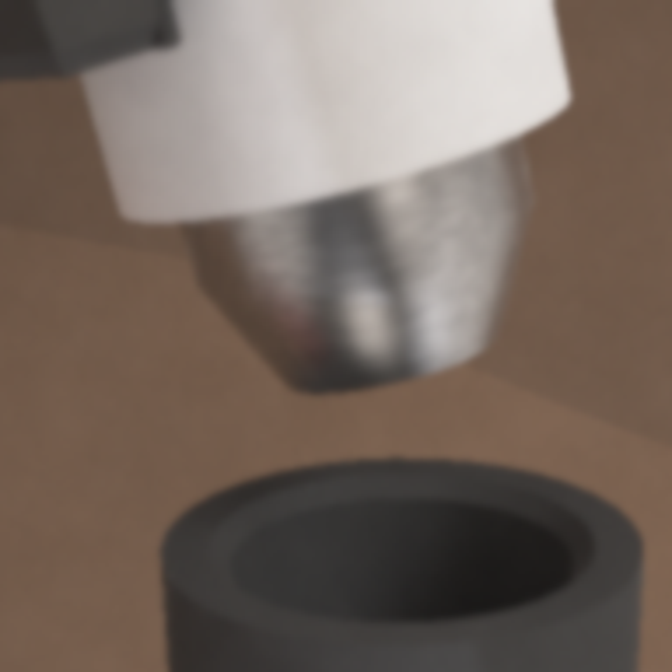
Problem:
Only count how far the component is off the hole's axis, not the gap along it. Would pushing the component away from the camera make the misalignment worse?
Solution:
Yes

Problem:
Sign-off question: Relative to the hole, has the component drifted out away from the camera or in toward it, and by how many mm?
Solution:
Out away from the camera, 3.0 mm

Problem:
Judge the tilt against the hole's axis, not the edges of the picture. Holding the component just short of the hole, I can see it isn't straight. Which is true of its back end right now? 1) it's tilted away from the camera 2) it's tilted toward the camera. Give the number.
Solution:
1

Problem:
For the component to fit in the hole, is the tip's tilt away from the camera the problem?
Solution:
No

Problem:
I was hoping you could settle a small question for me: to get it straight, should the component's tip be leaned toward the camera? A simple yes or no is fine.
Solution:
No

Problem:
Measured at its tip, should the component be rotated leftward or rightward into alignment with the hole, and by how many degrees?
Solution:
Leftward, 13°
